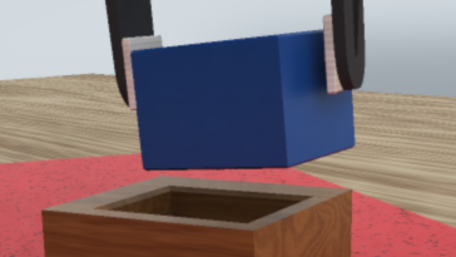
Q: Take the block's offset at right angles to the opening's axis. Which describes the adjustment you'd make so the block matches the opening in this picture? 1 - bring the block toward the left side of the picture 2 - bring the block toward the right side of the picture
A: 1

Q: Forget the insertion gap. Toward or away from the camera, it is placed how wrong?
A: Too much toward the camera

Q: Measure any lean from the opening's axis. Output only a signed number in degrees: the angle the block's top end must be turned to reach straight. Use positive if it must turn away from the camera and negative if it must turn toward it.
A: -1.9

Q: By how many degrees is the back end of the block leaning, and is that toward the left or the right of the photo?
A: 4.3°, toward the left.

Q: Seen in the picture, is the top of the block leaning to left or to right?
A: left

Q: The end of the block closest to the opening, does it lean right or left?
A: It leans right.
